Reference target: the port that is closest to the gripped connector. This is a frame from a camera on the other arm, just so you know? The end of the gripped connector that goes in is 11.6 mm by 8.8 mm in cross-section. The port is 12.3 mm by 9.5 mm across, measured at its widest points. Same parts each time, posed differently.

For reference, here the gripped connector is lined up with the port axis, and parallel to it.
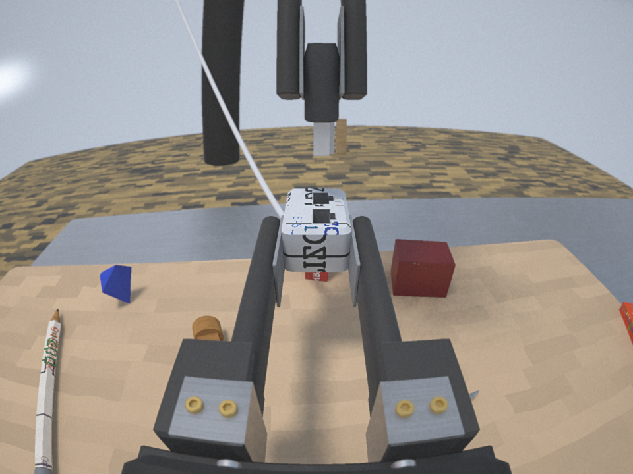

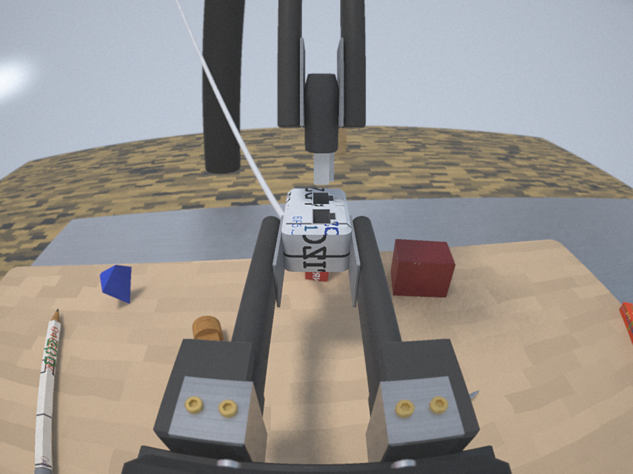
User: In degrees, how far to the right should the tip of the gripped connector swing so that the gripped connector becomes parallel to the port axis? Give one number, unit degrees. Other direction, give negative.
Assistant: 0

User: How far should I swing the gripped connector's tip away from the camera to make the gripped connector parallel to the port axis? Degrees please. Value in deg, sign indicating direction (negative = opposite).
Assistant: 0

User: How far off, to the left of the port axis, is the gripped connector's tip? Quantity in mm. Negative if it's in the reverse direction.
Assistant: -0.1

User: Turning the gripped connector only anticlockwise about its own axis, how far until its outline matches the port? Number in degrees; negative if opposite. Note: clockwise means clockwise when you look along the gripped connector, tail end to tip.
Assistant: 0

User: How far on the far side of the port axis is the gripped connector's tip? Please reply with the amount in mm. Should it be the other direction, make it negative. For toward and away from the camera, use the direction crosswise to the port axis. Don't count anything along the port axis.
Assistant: 0.0

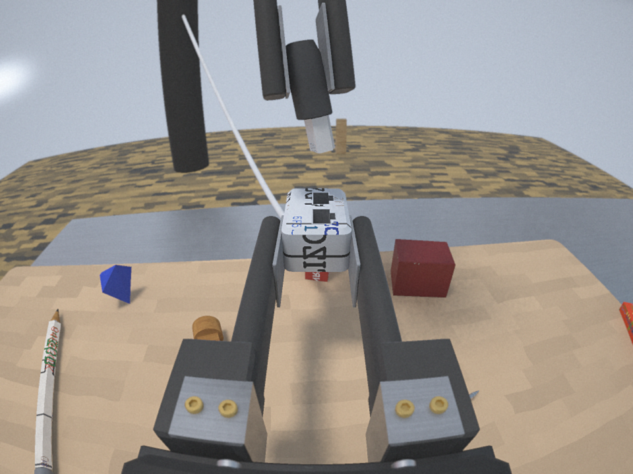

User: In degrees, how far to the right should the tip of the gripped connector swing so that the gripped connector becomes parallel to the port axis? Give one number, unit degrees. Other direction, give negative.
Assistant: -11

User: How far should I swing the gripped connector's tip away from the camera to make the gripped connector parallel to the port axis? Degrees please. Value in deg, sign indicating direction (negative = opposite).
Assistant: 8

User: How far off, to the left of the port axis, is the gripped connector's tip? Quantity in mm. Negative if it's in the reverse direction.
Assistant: -0.1

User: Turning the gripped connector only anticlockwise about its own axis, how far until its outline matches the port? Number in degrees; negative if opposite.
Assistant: -19

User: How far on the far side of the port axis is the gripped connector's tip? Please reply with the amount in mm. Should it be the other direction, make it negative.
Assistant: -2.3
